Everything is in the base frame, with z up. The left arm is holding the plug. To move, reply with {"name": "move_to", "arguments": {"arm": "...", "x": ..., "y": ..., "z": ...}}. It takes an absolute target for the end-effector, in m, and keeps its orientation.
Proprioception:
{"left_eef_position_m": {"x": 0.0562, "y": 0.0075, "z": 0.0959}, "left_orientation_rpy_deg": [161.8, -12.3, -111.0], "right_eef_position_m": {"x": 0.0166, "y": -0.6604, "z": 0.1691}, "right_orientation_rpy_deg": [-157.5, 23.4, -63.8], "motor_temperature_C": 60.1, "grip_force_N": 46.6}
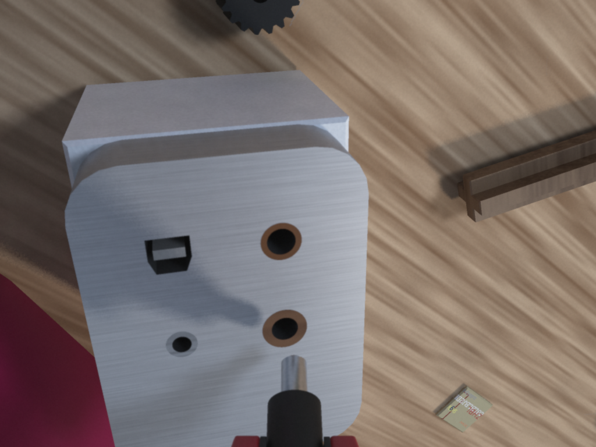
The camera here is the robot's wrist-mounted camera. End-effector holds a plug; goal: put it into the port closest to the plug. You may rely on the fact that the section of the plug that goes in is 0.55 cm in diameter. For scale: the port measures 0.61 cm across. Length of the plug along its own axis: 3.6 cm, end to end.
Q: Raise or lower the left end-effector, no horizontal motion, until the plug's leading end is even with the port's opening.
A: {"name": "move_to", "arguments": {"arm": "left", "x": 0.0562, "y": 0.0075, "z": 0.0877}}

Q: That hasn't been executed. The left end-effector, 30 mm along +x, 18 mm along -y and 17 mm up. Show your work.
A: Now at {"x": 0.0562, "y": 0.0075, "z": 0.0959}
Move by {"x": 0.0300, "y": -0.0180, "z": 0.0170}
x: 0.0562 + 0.0300 = 0.0862
y: 0.0075 - 0.0180 = -0.0105
z: 0.0959 + 0.0170 = 0.1129
Answer: {"name": "move_to", "arguments": {"arm": "left", "x": 0.0862, "y": -0.0105, "z": 0.1129}}
